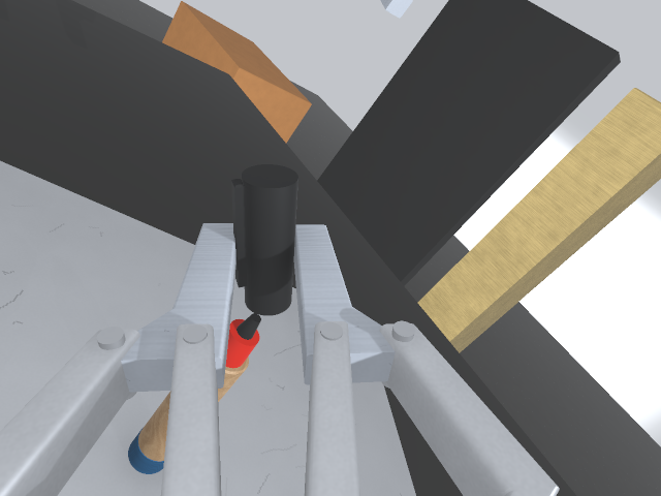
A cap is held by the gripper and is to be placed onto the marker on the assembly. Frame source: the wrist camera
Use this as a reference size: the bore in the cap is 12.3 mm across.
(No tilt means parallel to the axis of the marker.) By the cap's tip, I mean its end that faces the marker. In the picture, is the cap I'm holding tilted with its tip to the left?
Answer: No

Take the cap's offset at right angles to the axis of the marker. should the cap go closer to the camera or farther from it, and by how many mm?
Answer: closer to the camera, 2.2 mm

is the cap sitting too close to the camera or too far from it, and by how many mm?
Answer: too far from the camera, 2.2 mm

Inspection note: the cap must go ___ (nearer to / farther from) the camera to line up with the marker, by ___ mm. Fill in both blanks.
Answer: Nearer to, 2.2 mm

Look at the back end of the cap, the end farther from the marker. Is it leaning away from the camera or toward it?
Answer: Toward it

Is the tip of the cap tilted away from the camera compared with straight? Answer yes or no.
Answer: yes

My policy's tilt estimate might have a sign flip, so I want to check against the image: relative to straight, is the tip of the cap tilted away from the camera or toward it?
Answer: The tip is tilted away from the camera.
